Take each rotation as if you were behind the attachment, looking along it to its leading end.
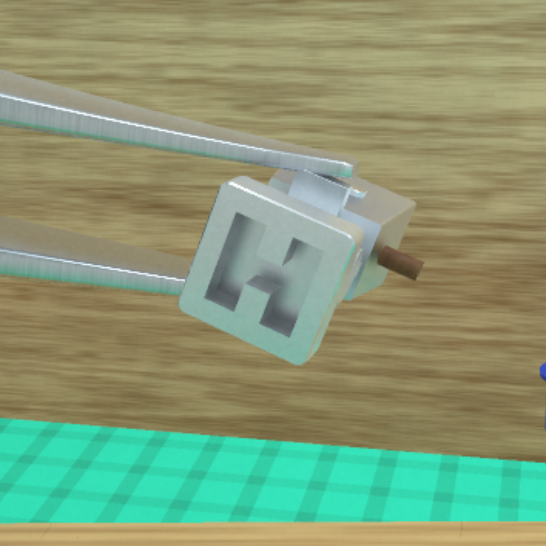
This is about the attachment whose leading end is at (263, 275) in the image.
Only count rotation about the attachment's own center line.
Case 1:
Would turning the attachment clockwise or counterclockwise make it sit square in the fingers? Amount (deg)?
clockwise, 14°
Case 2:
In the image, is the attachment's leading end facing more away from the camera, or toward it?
toward
